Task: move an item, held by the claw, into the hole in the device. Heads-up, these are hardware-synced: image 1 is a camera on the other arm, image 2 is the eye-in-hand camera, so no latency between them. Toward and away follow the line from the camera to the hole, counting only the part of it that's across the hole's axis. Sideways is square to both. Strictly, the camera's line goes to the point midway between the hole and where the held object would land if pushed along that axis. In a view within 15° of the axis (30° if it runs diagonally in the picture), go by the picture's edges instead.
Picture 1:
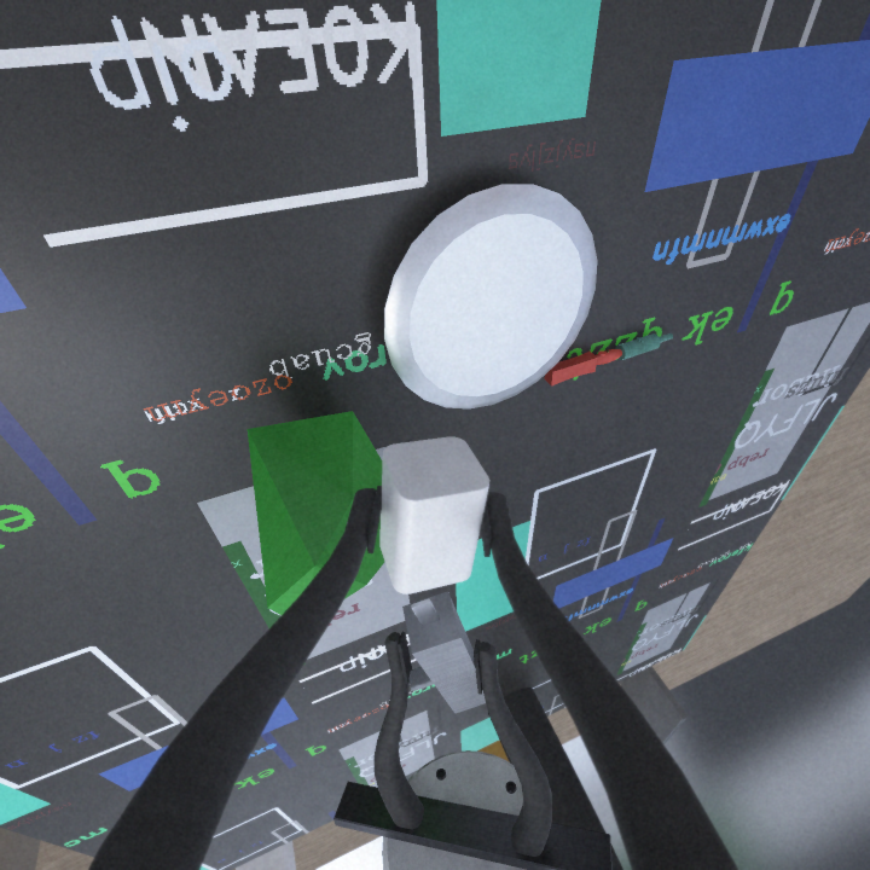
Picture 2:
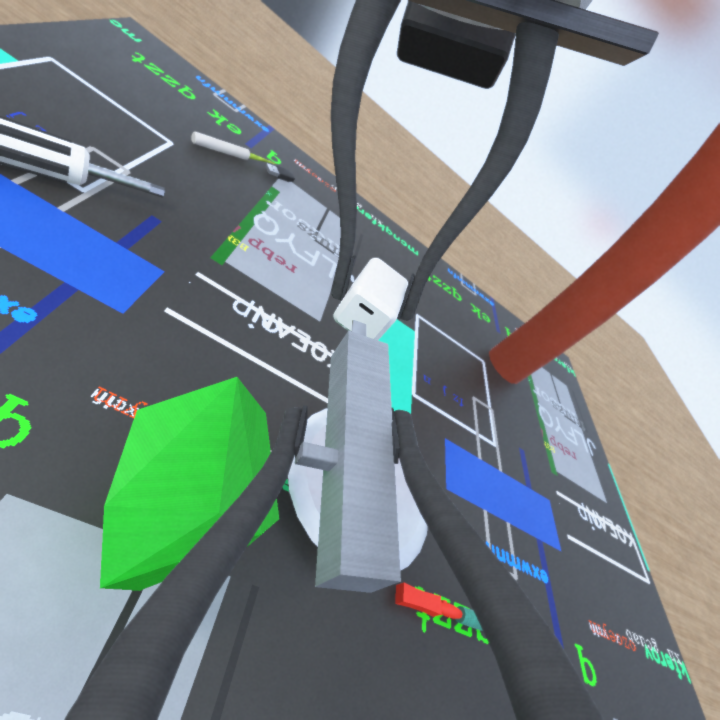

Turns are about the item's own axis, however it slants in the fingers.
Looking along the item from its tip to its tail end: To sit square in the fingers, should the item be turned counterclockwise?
No

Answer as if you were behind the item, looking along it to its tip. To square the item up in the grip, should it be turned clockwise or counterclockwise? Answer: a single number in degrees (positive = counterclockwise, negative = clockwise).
24.1

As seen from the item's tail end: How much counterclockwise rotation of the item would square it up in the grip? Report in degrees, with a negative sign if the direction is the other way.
24.1

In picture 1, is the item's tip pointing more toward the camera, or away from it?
Toward

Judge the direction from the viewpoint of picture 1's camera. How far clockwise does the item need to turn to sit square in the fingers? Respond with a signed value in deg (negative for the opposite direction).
24.1
